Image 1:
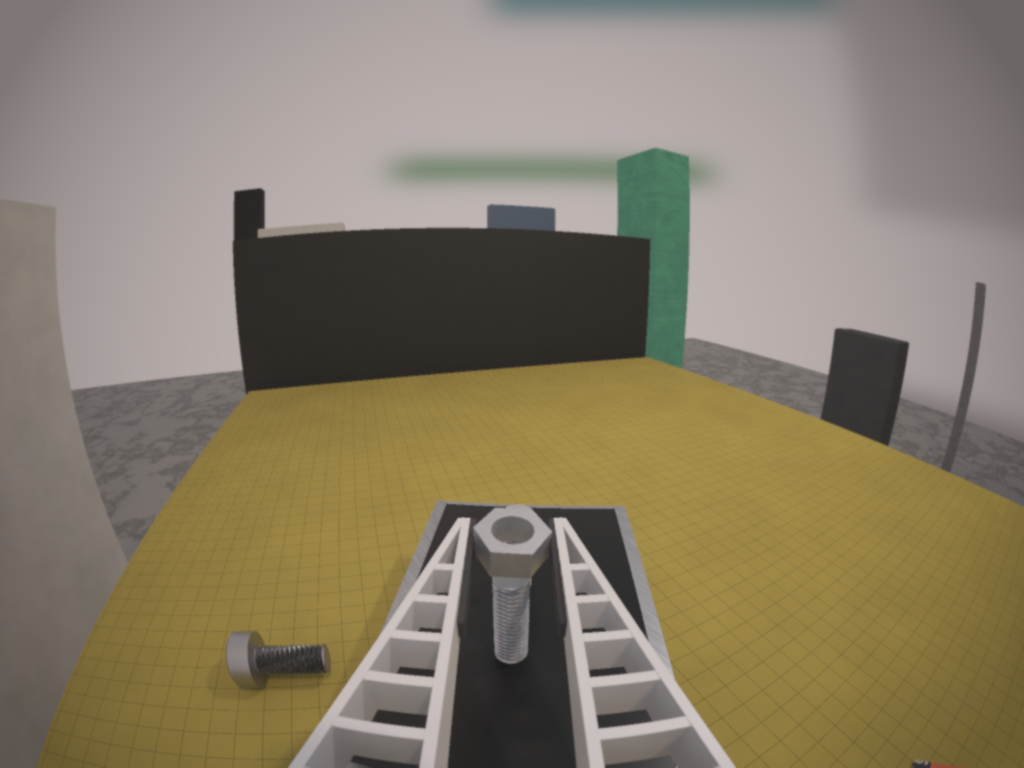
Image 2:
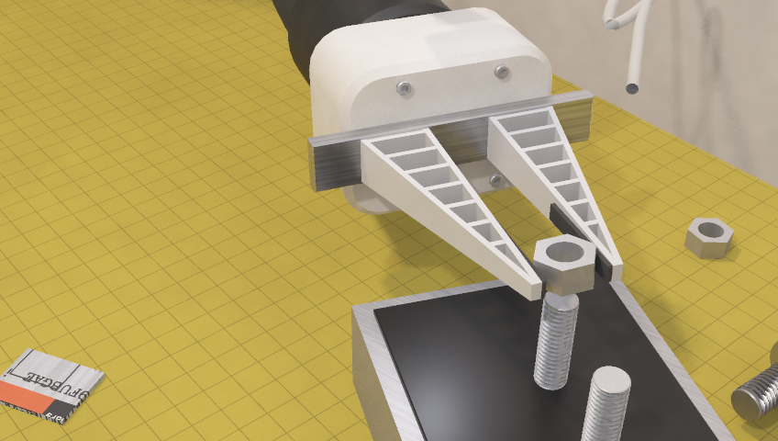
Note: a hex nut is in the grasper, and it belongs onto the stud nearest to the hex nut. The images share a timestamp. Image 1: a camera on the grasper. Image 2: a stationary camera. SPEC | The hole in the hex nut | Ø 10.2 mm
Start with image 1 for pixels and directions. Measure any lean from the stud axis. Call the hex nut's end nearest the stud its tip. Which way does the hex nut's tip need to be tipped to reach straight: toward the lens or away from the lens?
Toward the lens, by 7°.
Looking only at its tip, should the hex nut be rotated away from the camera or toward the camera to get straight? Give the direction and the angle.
Toward the camera, 7°
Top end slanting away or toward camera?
toward
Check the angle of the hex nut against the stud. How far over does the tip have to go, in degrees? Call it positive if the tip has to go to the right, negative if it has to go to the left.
+2°
